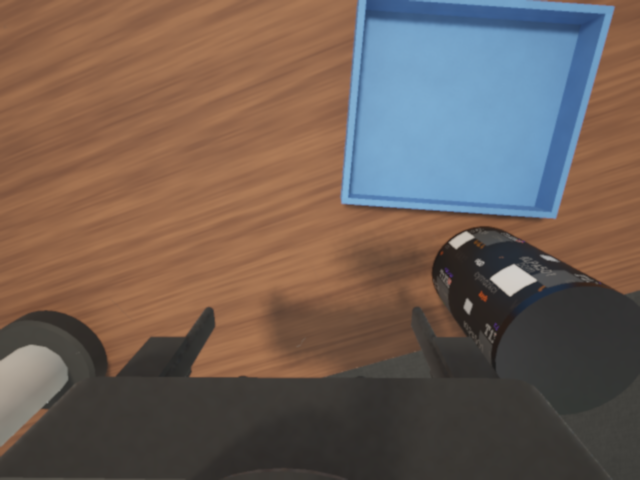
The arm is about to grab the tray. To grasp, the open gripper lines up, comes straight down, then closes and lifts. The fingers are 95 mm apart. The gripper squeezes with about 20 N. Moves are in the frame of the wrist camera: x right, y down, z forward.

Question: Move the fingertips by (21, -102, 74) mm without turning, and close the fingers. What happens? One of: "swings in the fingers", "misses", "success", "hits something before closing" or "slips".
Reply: success

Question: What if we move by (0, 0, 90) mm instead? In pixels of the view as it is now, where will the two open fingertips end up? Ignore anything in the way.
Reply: (252, 289) and (378, 289)

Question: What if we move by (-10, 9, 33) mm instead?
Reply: (216, 319) and (378, 319)
